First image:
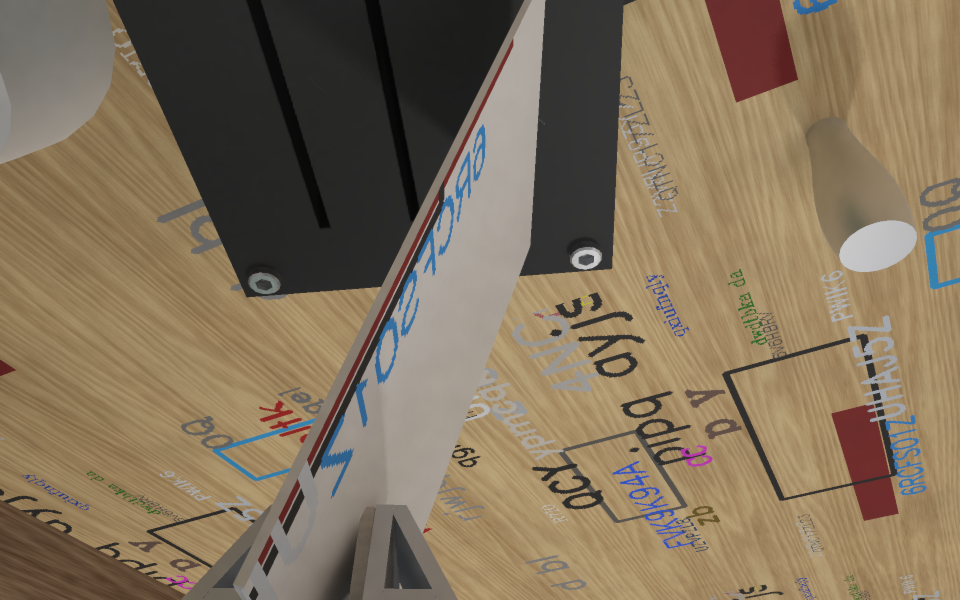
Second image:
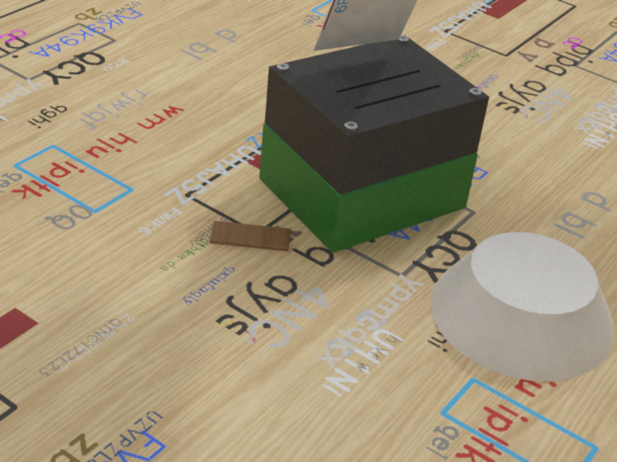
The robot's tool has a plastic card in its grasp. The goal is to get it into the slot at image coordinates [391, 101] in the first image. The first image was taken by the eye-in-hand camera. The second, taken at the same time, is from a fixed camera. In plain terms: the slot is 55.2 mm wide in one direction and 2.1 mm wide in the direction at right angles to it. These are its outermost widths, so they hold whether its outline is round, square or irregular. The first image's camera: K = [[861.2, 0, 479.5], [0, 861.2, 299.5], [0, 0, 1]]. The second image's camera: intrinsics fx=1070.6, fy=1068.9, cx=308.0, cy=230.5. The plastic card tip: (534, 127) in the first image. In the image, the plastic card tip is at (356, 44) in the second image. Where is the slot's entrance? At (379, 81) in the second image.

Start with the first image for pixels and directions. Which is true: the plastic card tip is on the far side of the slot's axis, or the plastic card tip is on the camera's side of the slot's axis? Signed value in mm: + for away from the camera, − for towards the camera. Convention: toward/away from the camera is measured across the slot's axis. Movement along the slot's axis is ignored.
-2.3
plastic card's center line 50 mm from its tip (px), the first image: (426, 387)
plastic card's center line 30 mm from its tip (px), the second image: (374, 4)
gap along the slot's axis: 10.4 mm
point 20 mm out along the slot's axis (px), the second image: (384, 47)
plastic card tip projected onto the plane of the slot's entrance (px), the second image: (354, 61)
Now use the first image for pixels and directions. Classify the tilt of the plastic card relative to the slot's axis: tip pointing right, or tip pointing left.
right
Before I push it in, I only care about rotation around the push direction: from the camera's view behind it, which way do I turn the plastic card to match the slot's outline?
Counterclockwise
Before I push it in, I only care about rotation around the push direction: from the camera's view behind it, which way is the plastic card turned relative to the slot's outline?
Clockwise
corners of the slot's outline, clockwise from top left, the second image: (336, 90), (418, 70), (420, 71), (338, 92)
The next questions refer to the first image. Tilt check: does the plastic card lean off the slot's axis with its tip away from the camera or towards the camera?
towards
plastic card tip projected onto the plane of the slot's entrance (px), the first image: (530, 87)
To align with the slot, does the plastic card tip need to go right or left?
left
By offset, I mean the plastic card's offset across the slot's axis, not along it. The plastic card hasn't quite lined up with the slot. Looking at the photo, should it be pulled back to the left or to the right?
It should be pulled back to the left.
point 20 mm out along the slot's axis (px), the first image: (386, 182)
